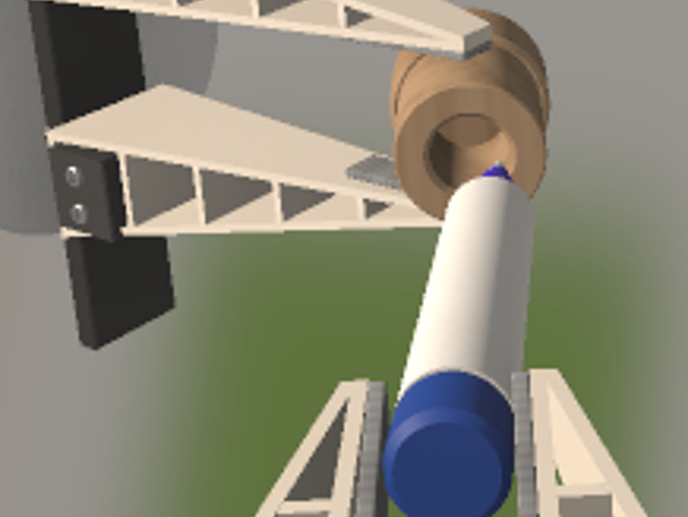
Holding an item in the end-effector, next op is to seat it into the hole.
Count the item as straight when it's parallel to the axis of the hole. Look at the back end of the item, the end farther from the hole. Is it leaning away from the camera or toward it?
Toward it

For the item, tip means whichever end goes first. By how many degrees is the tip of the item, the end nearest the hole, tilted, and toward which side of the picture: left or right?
3° to the right

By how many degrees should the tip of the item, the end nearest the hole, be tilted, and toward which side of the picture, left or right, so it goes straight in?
3° to the left

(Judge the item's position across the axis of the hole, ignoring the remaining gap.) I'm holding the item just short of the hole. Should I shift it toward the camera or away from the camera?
I should shift it away from the camera.

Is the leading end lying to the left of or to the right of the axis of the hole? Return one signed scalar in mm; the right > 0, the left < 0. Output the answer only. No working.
4.6

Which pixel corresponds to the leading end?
(499, 164)

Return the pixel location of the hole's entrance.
(469, 156)

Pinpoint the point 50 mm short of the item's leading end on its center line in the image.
(481, 269)

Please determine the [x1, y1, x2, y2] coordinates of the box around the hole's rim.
[429, 118, 510, 193]

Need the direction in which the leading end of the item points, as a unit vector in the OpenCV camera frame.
[0.08, -0.16, 0.98]

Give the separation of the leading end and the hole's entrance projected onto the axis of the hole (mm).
11.1 mm

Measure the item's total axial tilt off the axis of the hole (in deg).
8°
